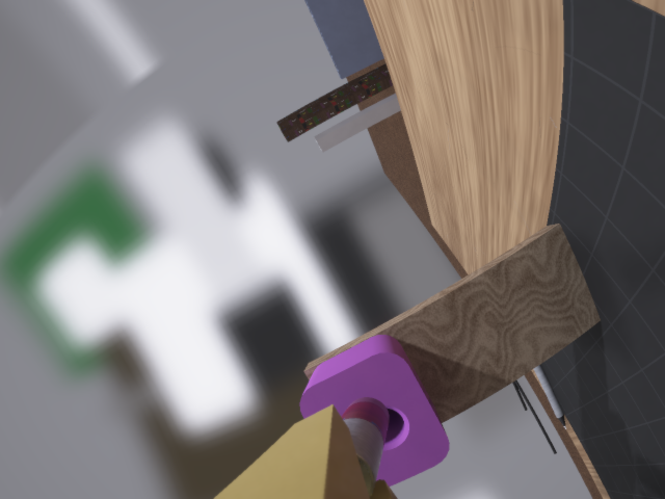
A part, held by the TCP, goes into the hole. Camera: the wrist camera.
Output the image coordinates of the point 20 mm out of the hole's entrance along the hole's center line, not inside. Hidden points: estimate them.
(385, 456)
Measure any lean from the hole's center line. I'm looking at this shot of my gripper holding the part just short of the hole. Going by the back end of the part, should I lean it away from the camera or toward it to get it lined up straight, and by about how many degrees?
Away from the camera, 10°
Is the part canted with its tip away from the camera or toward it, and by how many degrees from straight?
Tip away from the camera, 10°
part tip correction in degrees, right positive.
-6
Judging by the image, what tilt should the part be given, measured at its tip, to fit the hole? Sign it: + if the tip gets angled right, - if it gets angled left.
-6°
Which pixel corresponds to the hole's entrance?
(383, 428)
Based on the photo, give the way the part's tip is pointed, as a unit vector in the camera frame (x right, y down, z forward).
[0.21, 0.17, 0.96]
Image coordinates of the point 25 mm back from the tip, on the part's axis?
(356, 442)
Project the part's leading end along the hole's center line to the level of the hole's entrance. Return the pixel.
(367, 404)
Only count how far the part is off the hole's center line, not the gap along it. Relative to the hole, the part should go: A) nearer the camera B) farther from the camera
B
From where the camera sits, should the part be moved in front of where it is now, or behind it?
behind
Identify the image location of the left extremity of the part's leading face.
(345, 418)
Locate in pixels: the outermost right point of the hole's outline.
(404, 427)
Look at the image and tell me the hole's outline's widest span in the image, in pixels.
43 px
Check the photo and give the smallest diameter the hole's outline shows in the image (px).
37 px
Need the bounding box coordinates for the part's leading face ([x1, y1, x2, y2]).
[345, 397, 389, 438]
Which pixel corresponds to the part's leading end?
(367, 418)
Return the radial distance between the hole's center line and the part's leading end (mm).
11.5 mm
